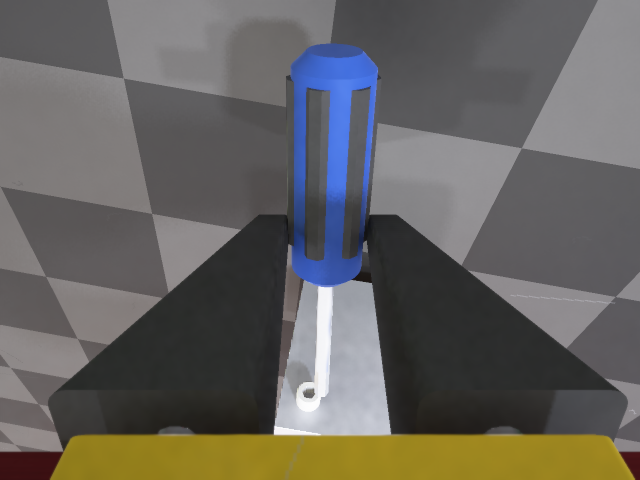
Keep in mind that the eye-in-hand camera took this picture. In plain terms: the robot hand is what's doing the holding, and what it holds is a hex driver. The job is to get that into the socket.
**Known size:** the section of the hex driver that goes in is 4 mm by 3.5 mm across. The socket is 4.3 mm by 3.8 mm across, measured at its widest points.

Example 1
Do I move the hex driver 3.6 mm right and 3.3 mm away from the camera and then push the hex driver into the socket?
No. That move goes the wrong way. Swing the hex driver's back end 4.3° right and 16.4° towards the camera, pivoting on its tip. Roll it 7.9° clockwise, as seen from its back end. Move the hex driver 3.6 mm left and 3.3 mm away from the camera. Then push it straight in.
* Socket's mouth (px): (309, 392)
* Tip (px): (321, 392)
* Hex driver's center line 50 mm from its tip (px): (327, 247)
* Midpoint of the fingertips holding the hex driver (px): (327, 226)
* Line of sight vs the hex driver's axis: 40.8°
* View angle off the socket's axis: 24.1°
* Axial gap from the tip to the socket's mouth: 8.1 mm
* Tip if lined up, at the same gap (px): (310, 380)
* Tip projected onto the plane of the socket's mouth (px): (319, 404)
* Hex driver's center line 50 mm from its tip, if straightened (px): (337, 293)
